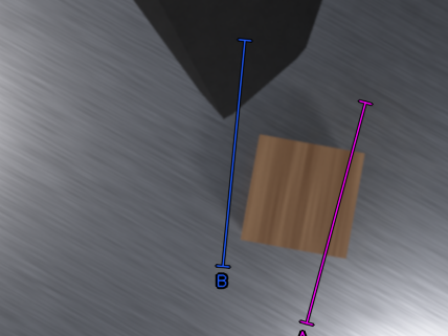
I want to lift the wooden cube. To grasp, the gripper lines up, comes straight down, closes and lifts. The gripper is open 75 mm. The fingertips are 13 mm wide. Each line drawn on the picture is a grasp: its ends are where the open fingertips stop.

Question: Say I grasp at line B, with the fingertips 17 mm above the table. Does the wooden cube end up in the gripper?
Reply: No
